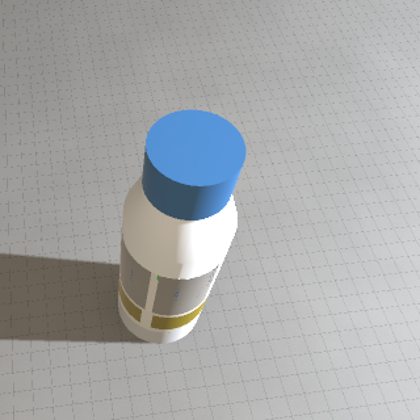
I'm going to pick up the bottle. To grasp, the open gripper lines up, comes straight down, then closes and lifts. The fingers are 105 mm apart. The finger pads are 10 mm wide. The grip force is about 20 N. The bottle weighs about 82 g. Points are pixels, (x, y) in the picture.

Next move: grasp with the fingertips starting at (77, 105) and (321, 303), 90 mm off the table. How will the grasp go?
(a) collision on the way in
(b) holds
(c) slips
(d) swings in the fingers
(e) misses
b
